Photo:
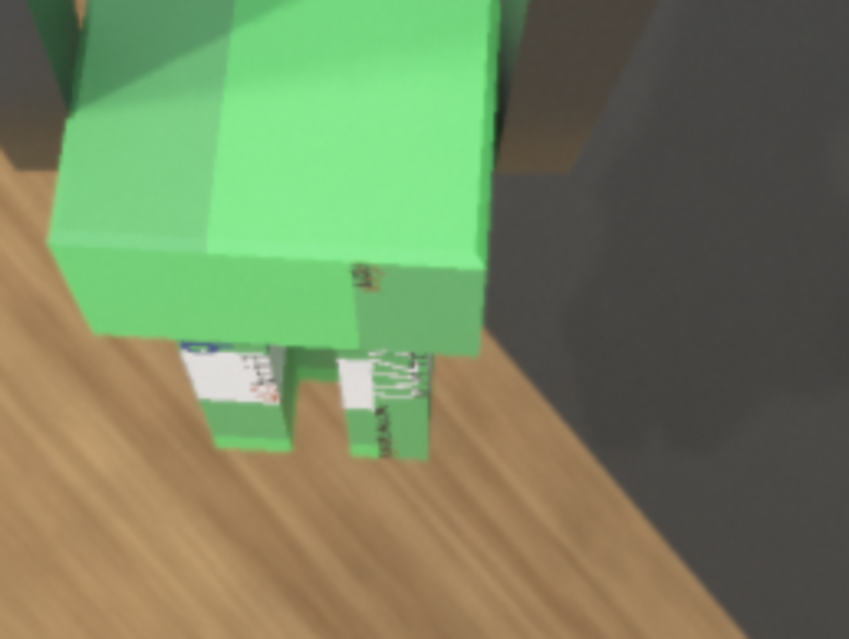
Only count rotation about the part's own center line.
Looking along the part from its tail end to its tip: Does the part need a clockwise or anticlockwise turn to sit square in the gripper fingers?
anticlockwise
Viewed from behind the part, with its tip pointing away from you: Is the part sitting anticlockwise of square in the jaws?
no
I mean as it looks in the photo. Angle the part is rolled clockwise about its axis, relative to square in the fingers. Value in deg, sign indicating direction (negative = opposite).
+4
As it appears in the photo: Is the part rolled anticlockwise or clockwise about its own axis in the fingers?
clockwise
